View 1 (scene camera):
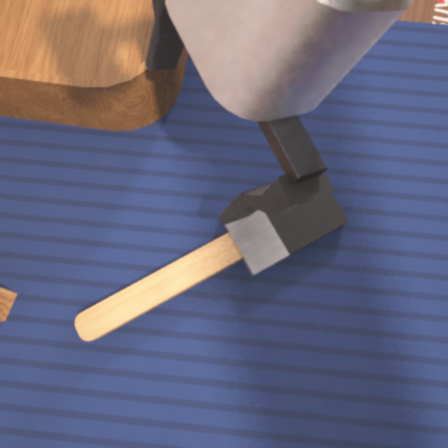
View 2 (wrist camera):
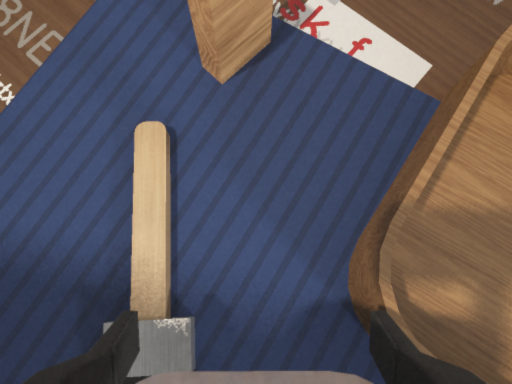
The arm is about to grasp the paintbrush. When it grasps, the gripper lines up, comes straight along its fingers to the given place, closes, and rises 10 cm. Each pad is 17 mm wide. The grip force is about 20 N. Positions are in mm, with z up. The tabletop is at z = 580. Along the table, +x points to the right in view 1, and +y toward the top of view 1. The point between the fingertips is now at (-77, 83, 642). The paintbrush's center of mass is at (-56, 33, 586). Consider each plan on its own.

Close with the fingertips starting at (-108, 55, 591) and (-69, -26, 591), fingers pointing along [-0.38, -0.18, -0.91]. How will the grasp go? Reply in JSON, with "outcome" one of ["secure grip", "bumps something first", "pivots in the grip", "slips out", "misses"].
{"outcome": "secure grip"}

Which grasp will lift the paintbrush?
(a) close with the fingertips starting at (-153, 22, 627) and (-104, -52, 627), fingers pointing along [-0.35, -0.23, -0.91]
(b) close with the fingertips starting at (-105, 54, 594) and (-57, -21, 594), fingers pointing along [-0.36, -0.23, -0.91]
(b)

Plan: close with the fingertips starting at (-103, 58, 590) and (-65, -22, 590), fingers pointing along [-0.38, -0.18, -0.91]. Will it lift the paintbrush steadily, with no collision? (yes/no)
yes

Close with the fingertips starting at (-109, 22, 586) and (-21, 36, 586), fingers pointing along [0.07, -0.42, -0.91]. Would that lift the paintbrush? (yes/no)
no

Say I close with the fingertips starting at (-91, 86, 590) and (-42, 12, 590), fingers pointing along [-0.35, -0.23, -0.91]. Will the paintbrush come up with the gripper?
Yes

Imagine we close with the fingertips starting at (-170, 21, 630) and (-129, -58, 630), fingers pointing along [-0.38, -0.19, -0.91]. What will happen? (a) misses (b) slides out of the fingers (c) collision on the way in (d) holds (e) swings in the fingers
a
